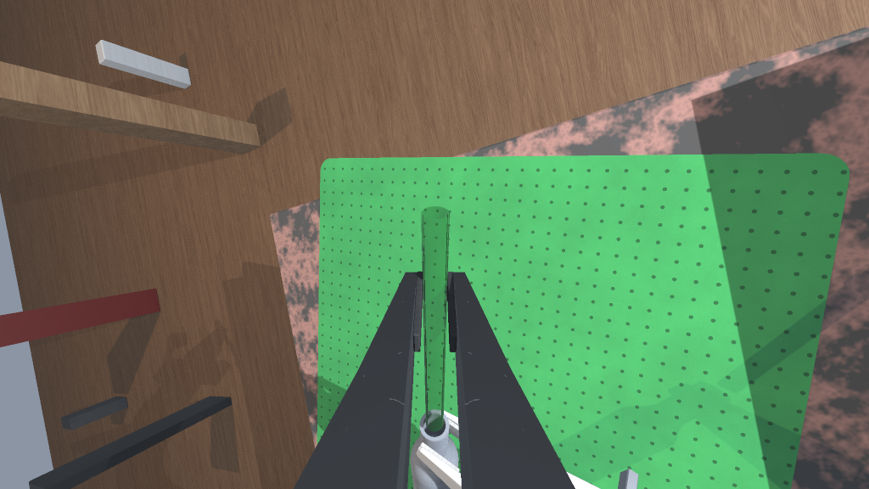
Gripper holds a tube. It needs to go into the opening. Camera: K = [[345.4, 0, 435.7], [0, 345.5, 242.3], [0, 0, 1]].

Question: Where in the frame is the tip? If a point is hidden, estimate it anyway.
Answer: [434, 422]
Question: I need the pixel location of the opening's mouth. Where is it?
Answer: [434, 424]
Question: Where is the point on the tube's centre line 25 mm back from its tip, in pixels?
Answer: [434, 394]
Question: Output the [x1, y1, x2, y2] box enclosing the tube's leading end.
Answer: [425, 414, 443, 431]
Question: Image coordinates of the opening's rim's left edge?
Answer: [423, 424]
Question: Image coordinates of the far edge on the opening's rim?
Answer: [434, 413]
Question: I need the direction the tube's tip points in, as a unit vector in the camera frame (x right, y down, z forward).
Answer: [0.00, 0.83, 0.56]
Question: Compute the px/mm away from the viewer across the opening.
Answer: 2.0
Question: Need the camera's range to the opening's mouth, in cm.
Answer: 20.8 cm
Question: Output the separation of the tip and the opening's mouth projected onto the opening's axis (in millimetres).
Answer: 6.0
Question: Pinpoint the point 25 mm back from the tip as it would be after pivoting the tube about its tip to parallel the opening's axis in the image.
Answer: [434, 401]
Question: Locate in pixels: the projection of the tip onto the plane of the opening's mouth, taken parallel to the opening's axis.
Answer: [434, 427]
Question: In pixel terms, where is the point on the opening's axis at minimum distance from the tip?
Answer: [434, 420]
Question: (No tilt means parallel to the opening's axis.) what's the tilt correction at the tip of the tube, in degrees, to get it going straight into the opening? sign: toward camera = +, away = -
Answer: -8°
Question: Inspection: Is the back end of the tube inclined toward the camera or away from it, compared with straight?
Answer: The back end is inclined 8° away from the camera.
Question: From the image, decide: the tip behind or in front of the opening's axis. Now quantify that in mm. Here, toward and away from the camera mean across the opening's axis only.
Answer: 1.3 mm in front
